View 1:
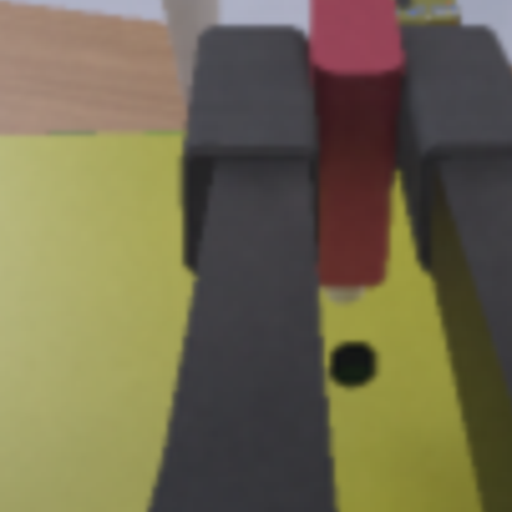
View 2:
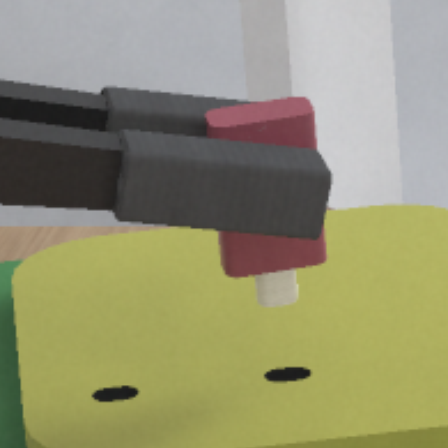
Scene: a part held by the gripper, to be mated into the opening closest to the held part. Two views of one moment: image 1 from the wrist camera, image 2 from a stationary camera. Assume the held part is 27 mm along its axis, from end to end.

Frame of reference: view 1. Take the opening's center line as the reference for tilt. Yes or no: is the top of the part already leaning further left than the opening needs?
no
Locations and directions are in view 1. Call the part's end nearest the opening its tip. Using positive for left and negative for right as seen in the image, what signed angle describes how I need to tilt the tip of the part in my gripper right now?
-4.8°
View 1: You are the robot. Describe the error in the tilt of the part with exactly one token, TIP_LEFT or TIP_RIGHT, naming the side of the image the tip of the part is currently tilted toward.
TIP_LEFT
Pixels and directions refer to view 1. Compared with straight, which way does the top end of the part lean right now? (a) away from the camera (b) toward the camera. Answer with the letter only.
b
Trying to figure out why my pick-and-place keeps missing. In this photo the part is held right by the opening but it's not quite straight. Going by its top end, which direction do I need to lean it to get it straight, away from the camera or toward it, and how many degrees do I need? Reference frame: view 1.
Away from the camera, 1.8°
